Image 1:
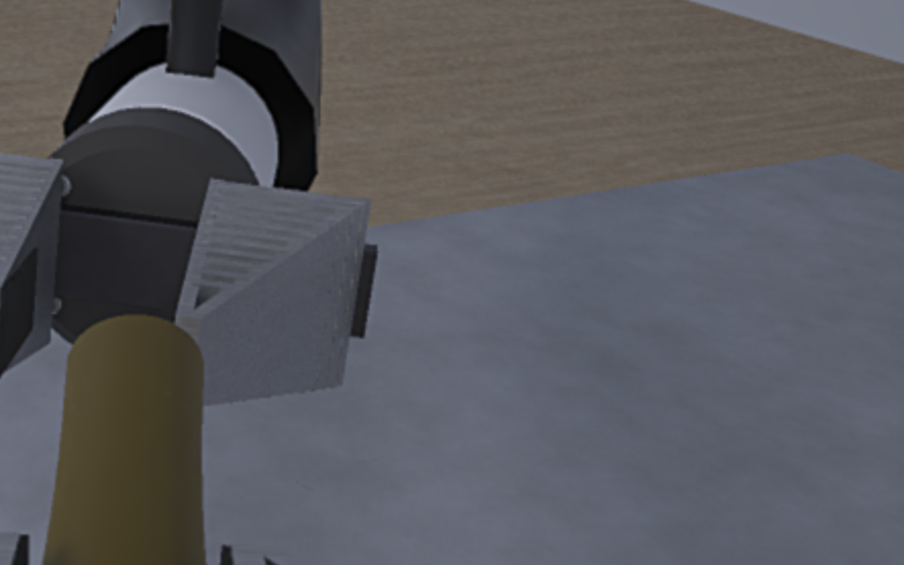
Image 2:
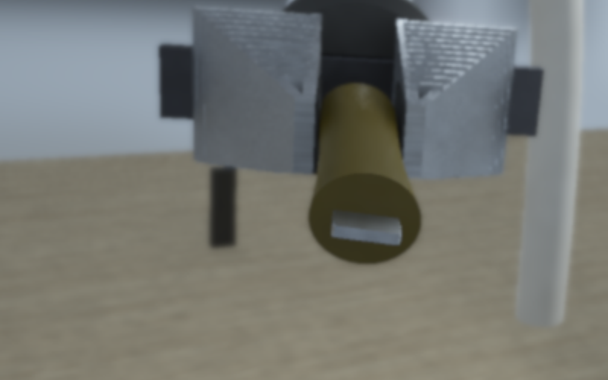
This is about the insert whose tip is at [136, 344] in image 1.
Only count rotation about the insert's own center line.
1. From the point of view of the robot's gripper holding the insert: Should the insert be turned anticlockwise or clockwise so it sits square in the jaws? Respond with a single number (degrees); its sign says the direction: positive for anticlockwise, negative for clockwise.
-6
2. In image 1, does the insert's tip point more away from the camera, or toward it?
Away
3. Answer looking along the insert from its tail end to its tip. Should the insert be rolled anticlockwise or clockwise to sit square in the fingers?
Clockwise
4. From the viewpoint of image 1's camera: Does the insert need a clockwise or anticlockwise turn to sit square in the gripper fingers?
Clockwise
